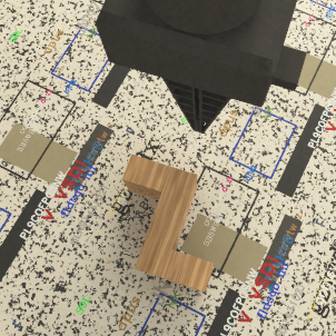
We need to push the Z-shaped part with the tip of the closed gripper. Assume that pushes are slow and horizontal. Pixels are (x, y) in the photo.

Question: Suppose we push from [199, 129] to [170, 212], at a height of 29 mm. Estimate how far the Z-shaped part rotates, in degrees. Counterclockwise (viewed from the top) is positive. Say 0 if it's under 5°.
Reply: 0
